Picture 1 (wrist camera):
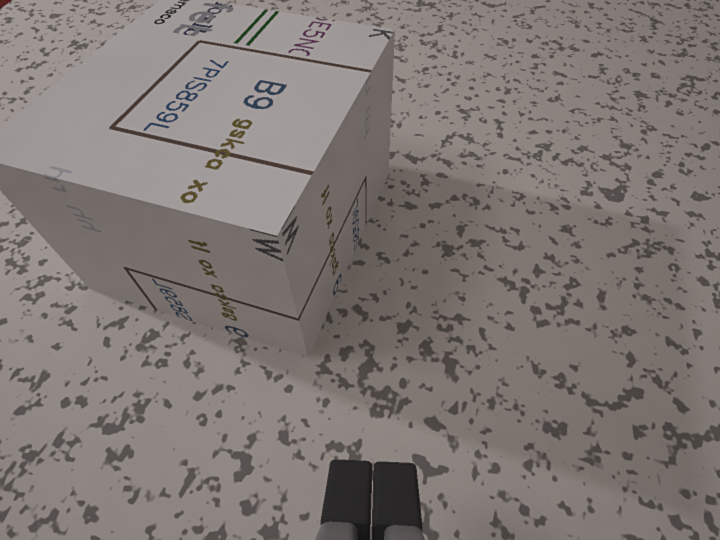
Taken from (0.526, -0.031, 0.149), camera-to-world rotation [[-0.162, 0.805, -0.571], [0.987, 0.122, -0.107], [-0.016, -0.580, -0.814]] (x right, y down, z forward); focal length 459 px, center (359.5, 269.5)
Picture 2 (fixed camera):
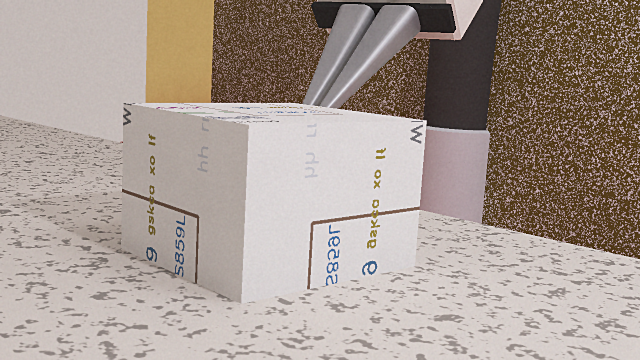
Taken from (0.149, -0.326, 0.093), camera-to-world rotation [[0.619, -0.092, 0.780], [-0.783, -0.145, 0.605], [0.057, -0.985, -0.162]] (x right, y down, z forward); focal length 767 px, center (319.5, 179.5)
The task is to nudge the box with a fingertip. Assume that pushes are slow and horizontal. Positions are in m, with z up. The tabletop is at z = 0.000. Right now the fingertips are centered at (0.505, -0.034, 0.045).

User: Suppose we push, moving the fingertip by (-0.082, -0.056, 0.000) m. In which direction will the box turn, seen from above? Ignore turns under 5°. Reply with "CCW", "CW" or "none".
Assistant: none
